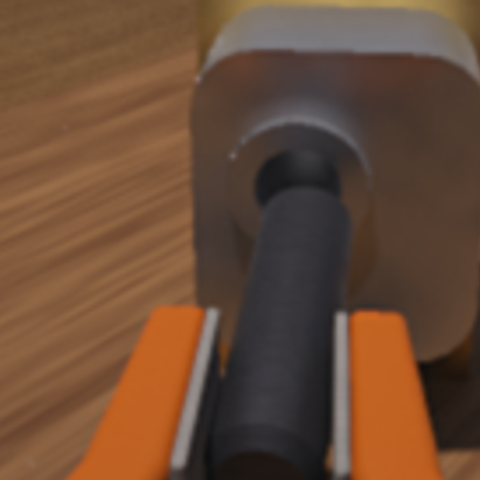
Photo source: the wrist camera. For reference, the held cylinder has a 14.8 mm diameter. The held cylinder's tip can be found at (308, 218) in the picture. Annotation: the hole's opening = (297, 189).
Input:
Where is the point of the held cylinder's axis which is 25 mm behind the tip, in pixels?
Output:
(290, 319)
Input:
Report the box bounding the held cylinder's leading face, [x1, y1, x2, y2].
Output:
[275, 190, 340, 245]
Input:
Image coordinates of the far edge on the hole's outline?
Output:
(292, 228)
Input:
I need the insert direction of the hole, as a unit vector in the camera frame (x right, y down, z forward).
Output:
[0.07, -0.32, 0.95]
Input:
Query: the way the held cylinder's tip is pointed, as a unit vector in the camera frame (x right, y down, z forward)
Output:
[0.11, -0.41, 0.91]
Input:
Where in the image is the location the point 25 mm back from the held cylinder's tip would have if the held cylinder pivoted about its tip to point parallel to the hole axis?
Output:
(297, 305)
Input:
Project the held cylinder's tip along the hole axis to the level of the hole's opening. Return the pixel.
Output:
(311, 191)
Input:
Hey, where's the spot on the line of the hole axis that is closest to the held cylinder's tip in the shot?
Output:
(293, 217)
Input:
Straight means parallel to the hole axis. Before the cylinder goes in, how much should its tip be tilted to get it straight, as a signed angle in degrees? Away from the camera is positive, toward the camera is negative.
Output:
+6°
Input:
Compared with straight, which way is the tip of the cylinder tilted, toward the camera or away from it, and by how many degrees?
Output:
Toward the camera, 6°
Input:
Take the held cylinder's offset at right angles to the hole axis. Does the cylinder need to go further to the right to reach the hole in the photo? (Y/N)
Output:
N
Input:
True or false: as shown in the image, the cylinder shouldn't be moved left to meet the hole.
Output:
False
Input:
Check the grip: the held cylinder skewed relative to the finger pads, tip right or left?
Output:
Right
